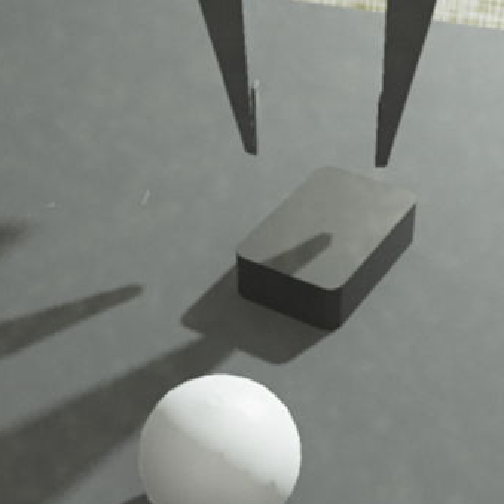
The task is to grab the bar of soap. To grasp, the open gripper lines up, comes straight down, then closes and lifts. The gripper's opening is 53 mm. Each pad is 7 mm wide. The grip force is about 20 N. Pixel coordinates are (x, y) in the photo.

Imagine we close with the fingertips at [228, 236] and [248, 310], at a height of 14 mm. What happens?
A finger catches its edge, and pushes it aside.
